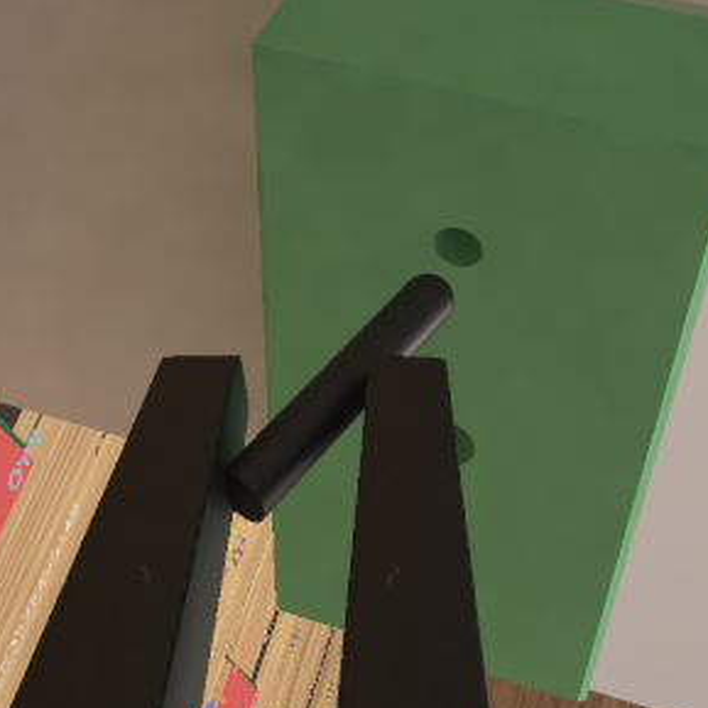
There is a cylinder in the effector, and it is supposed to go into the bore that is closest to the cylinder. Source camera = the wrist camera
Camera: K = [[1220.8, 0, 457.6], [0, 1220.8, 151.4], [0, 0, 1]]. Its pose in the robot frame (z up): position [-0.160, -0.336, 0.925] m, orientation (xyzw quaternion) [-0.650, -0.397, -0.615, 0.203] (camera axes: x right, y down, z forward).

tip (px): (442, 285)
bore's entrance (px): (458, 247)
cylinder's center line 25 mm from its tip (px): (260, 476)
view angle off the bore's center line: 45 degrees
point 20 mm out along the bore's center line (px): (395, 403)
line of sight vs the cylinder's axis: 53 degrees
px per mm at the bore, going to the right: 10.3
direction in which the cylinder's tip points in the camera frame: [0.54, -0.51, 0.67]

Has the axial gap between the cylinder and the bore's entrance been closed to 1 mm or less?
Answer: no
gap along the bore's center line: 9 mm
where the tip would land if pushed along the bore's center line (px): (468, 220)

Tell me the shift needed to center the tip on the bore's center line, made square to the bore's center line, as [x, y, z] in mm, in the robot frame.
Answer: [3.8, 0.0, -0.7]

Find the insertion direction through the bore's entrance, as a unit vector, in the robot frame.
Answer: [0.00, 1.00, 0.00]

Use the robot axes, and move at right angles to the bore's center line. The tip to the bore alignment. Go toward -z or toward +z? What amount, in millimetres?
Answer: -z, 1 mm

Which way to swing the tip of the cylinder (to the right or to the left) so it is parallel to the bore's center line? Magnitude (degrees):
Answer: left, 17 degrees

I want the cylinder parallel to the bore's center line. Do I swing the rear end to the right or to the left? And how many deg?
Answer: right, 17 degrees

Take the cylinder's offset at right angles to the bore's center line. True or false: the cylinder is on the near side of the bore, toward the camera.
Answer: True

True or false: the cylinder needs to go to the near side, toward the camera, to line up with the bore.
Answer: False
